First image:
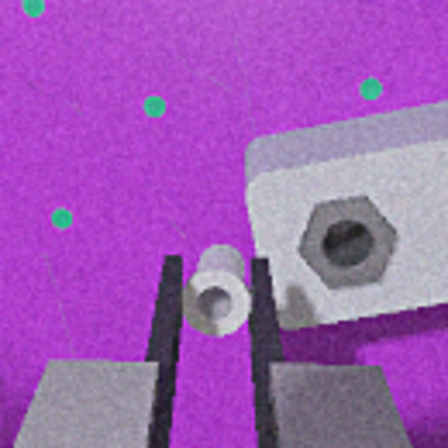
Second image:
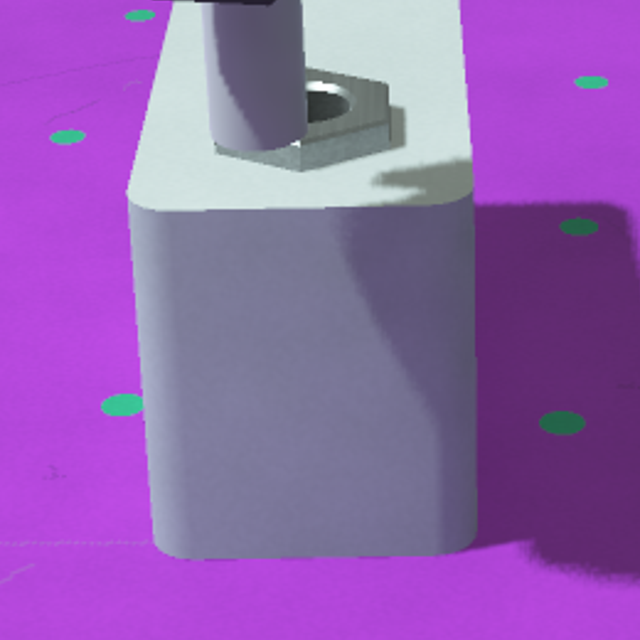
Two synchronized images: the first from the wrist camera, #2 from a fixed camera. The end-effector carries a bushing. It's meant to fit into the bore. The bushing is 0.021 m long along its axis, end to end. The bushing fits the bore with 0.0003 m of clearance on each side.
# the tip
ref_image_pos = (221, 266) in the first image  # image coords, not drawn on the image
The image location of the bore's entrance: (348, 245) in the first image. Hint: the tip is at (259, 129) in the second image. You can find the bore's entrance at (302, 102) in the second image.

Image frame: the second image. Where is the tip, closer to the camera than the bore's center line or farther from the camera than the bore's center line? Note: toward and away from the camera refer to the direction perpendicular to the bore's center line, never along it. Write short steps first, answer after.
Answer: The second image: tip at (259, 129), bore at (302, 102)
The first image: tip at (221, 266), bore at (348, 245)
Let g be the gap along the axis, d the offset away from the second image's camera, and s the offset to the right in the second image
s ≈ -4.3 mm
In the second image it looks -2.3 mm out along the axis: 0.92 g + 0.39 d = -2.3
In the first image it looks -23.9 mm across the axis (right is positive): 0.99 d - 0.11 s = -23.9
Solving: g = 7.9 mm, d = -24.6 mm
=> Closer
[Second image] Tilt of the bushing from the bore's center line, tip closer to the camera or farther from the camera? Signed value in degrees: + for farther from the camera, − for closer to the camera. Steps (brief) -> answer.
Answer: If it were straight, the bushing would be seen about 67° from end-on
It's seen about 65° from end-on
Its back end leans 67 - 65 = 2° closer to the camera, so its tip points farther from the camera
=> 2
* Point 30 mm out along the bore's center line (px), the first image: (366, 295)
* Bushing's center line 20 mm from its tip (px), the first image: (215, 301)
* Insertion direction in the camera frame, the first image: [0.03, -0.31, 0.95]
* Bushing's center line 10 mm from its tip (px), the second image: (253, 27)
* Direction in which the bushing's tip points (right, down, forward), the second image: [0.04, 0.90, 0.43]
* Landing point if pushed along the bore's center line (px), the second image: (263, 208)
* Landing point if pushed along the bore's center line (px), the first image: (222, 254)
